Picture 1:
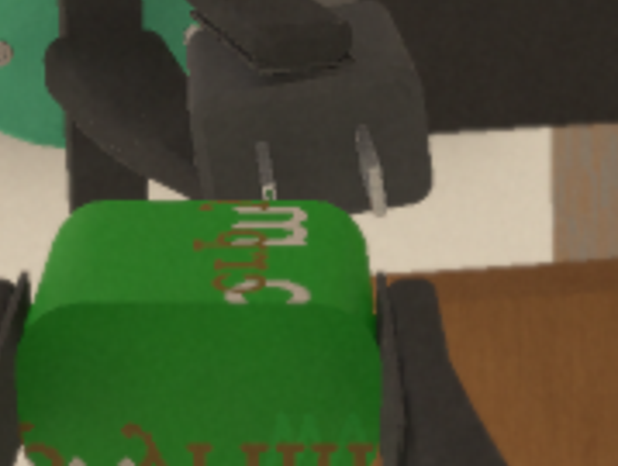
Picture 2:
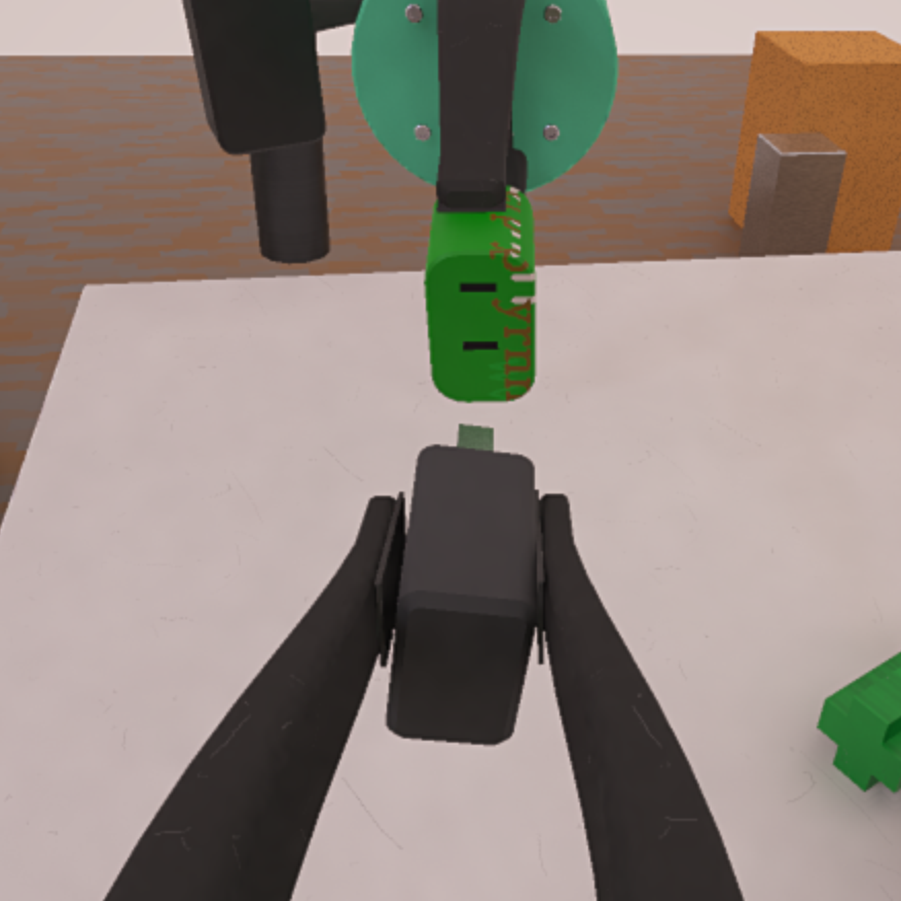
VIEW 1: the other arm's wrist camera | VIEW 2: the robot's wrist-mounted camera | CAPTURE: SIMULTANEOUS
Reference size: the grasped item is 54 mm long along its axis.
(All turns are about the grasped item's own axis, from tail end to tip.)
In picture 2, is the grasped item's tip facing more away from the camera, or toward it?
Away

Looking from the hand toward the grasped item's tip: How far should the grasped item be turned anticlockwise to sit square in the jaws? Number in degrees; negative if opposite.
9
